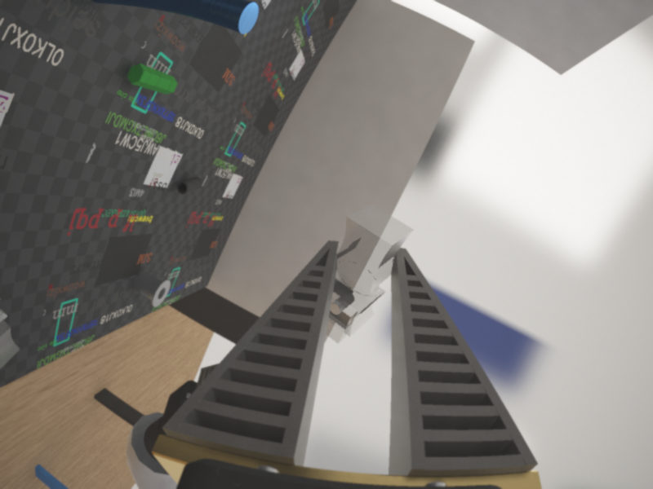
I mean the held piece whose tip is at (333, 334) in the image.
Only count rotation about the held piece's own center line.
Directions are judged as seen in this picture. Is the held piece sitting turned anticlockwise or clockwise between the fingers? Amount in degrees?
30° clockwise

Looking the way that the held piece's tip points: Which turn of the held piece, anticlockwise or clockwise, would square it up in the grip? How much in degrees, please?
30° anticlockwise

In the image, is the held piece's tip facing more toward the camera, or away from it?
Away
